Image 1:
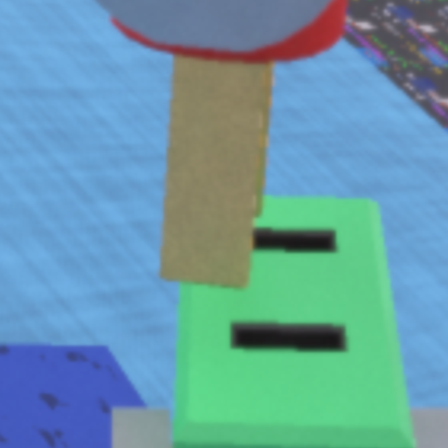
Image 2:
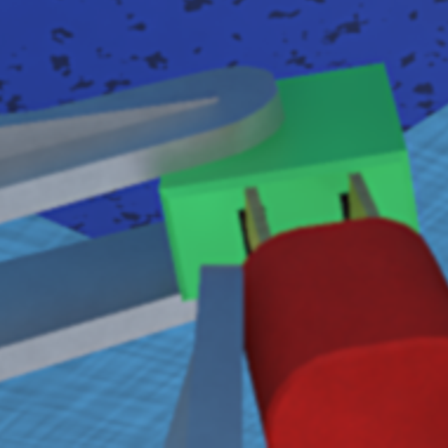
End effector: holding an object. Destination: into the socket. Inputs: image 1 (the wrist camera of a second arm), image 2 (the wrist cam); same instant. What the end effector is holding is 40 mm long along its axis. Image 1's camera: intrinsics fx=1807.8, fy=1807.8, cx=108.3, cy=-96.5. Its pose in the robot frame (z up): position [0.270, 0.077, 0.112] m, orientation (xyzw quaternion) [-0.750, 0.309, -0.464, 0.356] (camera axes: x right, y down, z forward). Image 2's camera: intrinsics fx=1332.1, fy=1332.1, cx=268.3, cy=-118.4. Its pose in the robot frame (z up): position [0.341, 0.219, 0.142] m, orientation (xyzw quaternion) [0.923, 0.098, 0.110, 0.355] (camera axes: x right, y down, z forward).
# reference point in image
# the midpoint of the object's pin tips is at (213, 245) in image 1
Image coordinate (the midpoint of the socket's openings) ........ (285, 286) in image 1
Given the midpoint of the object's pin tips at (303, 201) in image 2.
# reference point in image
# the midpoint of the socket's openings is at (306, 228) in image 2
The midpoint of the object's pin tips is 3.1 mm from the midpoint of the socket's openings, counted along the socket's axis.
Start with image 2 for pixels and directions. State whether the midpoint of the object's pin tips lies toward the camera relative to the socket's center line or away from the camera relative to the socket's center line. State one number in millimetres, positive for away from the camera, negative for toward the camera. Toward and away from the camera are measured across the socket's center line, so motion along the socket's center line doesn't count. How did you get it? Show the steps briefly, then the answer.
Image 2: tip at (303, 201), socket at (306, 228)
Image 1: tip at (213, 245), socket at (285, 286)
Let g be the gap along the axis, d the offset away from image 2's camera, and s the offset to the right in image 2
s ≈ -0.1 mm
In image 2 it looks -3.2 mm out along the axis: 0.49 g + 0.87 d = -3.2
In image 1 it looks 2.6 mm out along the axis: 0.83 g - 0.01 d + 0.55 s = 2.6
Solving: g = 3.1 mm, d = -5.4 mm
So: -5.4

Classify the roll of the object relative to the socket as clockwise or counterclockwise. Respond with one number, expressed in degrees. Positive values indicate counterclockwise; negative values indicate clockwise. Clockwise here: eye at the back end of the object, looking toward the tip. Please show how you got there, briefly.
Across its tip, its midline runs from (245, 209) to (360, 193)
Matched to the socket, that would run from (245, 215) to (360, 188)
So it's rolled about 6° clockwise
So: -6

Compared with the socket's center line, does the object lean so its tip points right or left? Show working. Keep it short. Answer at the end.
Tip at (303, 201)
30 mm back along its center line: (360, 355)
If it were straight, that would be at (317, 350)
The difference has a component of 42.3 px right
At about 10.08 px/mm, that's 42.3 / 10.08 = 4.2 mm
Its back end leans asin(4.2 / 30) = 8° that way, so its tip points left
So: left

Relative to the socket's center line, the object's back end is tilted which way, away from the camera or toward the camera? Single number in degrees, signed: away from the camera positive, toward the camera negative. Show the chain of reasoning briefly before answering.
If it were straight, the object would be seen about 29° from end-on
It's seen about 32° from end-on
Its back end leans 32 - 29 = 3° away from the camera, so its tip points toward the camera
So: 3

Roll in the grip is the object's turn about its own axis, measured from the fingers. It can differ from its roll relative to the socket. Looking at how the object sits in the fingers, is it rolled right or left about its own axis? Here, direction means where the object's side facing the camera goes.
left

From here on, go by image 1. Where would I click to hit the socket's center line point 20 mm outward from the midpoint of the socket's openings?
(294, 43)

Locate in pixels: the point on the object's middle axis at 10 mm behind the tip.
(222, 118)

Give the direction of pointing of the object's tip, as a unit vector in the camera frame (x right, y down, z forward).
[-0.05, 0.97, 0.24]

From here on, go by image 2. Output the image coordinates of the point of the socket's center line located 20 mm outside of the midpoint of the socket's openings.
(315, 321)

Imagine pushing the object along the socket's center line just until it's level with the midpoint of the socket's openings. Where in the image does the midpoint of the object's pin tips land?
(302, 189)

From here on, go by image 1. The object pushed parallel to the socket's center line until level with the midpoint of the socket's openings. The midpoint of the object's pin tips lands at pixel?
(212, 281)
